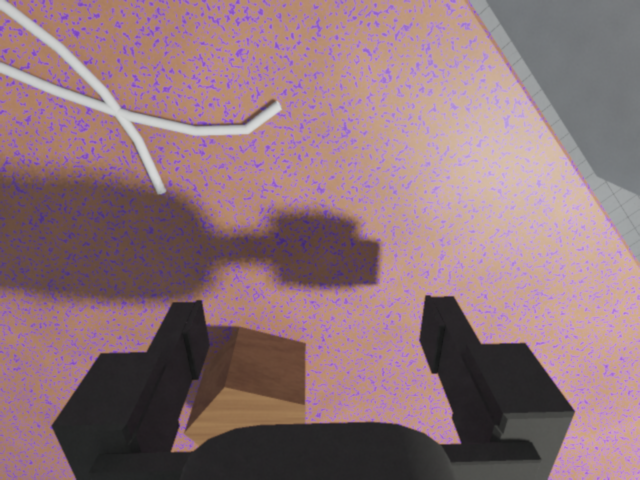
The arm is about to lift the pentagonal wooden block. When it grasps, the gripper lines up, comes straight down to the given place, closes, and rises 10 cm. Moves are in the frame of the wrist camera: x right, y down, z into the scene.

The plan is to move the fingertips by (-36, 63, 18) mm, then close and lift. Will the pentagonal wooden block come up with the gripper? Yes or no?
No

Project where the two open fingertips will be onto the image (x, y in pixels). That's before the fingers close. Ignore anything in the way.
(139, 451) and (333, 446)

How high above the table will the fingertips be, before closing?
48 mm

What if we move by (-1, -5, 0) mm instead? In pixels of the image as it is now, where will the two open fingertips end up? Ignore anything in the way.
(202, 310) and (418, 305)

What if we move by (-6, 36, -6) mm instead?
(186, 415) and (410, 409)

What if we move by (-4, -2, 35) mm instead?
(219, 304) and (396, 300)

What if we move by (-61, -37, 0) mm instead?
(60, 234) and (277, 230)

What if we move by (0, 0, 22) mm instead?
(220, 312) and (409, 308)
